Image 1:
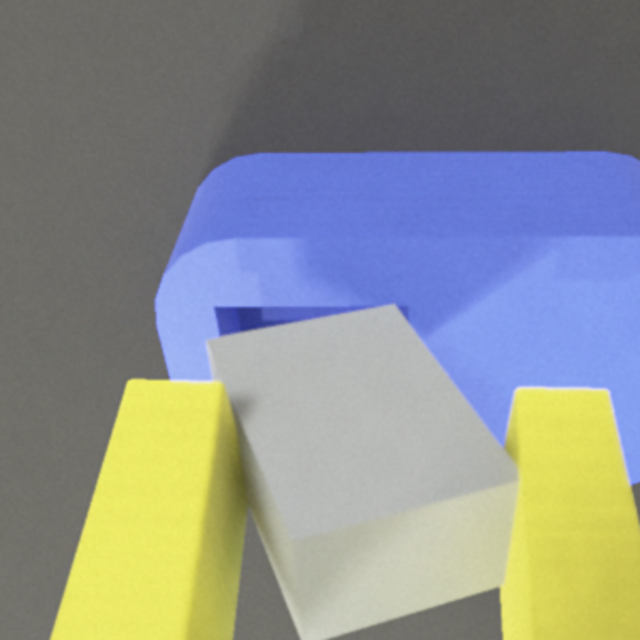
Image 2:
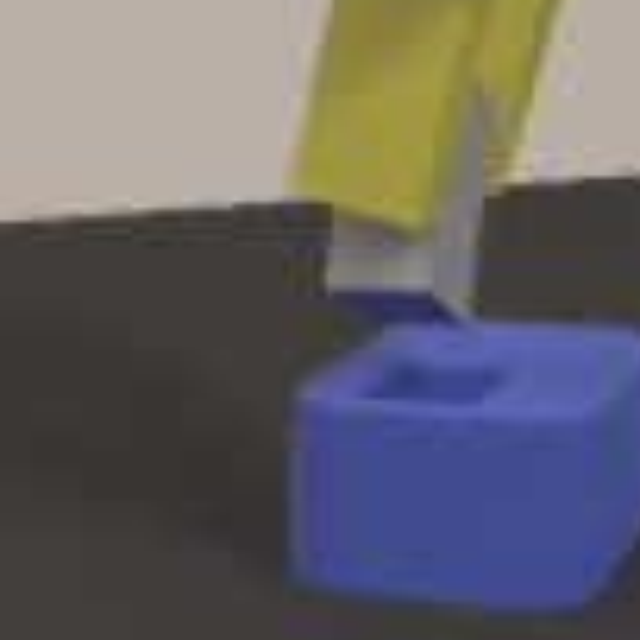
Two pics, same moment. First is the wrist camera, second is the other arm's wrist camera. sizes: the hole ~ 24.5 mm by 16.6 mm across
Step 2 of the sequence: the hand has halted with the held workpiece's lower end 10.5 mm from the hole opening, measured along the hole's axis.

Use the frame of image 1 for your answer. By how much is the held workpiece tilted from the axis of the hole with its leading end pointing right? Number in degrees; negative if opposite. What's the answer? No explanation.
-21

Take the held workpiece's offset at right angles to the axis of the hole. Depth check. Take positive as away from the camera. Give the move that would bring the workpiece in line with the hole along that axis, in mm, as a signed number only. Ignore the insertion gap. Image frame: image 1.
+5

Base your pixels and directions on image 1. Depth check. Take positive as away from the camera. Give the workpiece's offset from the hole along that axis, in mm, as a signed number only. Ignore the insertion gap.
-5

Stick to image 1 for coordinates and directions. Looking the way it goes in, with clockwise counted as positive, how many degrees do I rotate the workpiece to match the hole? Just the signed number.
-2

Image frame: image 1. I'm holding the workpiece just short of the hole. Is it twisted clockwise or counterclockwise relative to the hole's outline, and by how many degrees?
Clockwise, 2 degrees.

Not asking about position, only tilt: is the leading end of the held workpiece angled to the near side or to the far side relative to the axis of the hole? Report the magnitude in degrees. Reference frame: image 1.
5 deg to the far side
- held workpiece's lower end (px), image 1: (307, 373)
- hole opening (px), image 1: (316, 361)
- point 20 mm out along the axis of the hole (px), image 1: (304, 460)
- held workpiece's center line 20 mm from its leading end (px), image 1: (364, 476)
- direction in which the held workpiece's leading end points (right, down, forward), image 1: [-0.39, -0.65, 0.65]
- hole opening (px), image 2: (435, 384)
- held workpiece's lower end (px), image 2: (398, 307)
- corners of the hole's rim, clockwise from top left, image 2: (353, 397), (399, 364), (514, 371), (474, 405)
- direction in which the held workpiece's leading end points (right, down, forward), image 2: [-0.14, 0.98, -0.14]
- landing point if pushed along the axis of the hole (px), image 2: (397, 381)
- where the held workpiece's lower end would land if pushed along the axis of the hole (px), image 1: (313, 326)
